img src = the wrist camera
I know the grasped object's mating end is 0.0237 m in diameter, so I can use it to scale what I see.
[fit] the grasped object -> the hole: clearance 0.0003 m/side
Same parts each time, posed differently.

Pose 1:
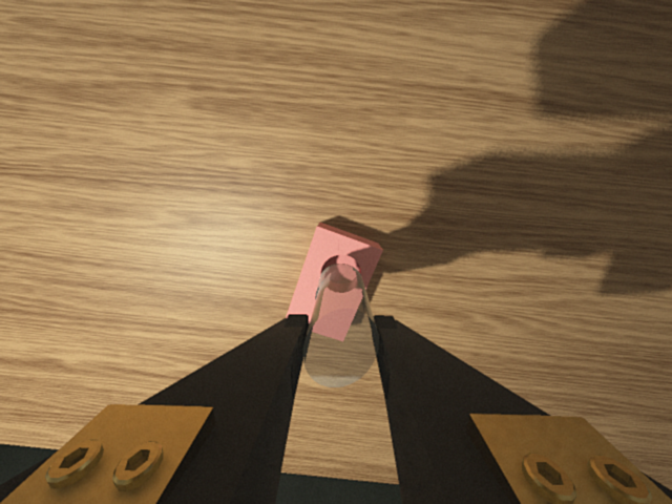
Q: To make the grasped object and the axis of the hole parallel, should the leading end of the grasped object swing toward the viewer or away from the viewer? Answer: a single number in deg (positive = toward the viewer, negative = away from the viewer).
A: 0
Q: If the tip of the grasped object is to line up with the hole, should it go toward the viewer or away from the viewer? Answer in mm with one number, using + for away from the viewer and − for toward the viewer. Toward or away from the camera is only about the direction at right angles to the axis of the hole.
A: 0.0
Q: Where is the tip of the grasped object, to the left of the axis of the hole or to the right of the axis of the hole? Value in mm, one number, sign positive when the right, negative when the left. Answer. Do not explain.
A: 0.0
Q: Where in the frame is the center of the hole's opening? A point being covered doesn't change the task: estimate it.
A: (340, 274)
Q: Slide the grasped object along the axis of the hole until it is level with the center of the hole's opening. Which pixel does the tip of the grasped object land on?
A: (340, 274)
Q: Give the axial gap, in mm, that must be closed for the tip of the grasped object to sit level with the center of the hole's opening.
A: 13.8 mm

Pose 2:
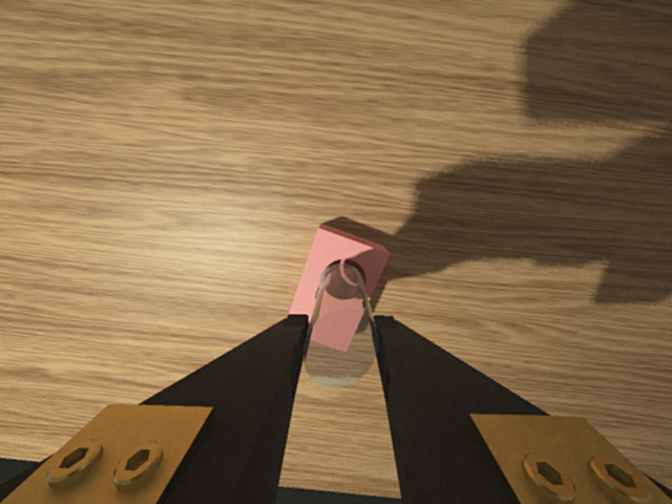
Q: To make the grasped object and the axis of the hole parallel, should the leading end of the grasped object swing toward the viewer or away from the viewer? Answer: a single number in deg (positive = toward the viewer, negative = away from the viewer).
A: 0
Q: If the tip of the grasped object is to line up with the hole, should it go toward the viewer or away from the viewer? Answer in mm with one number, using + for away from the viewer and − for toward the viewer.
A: -0.7
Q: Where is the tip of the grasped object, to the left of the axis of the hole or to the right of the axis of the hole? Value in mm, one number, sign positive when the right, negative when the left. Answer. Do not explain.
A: -1.8
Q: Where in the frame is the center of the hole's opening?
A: (344, 279)
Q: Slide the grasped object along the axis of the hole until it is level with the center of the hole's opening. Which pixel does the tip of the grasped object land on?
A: (340, 281)
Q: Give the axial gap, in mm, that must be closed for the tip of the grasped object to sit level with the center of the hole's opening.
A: 3.6 mm

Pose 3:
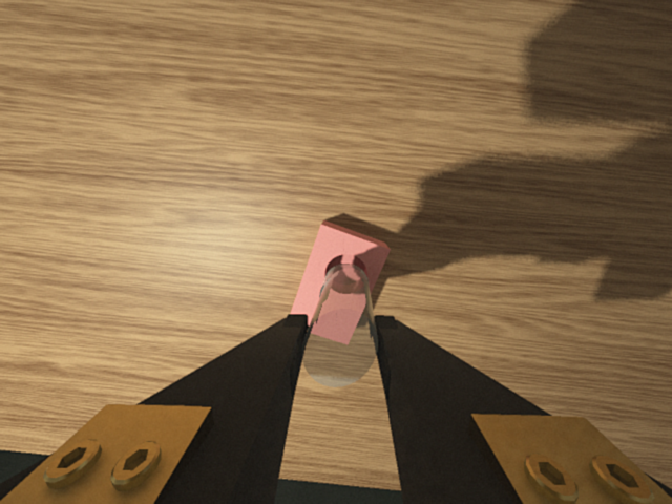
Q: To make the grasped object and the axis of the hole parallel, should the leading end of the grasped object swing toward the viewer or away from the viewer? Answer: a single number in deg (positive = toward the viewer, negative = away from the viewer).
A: 0
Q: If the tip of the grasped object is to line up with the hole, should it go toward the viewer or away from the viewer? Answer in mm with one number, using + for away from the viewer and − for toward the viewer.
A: -2.0
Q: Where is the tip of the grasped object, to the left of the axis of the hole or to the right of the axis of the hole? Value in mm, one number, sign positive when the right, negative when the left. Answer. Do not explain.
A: -0.1
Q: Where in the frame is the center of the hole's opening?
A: (346, 274)
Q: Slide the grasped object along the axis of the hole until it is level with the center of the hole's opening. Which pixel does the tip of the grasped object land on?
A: (346, 277)
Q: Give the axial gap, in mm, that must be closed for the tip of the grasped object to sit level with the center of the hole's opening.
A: 8.3 mm

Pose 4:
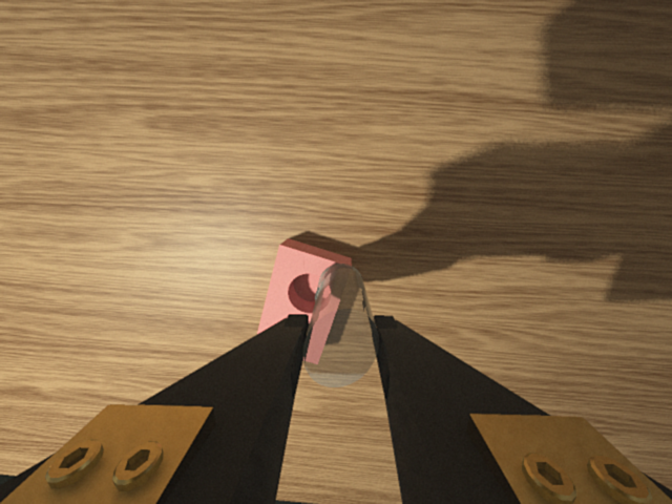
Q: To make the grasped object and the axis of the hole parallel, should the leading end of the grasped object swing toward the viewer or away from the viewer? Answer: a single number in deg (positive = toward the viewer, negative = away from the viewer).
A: -1
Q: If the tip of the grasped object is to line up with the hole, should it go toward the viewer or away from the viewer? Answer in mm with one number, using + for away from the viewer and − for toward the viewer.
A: 11.1
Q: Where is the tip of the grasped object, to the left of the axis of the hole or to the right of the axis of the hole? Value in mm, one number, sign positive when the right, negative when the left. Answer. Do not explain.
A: 15.7
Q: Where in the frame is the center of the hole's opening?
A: (309, 293)
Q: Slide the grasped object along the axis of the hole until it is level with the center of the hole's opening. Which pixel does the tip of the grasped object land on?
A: (340, 281)
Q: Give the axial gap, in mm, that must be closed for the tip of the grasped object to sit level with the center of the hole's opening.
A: 2.8 mm
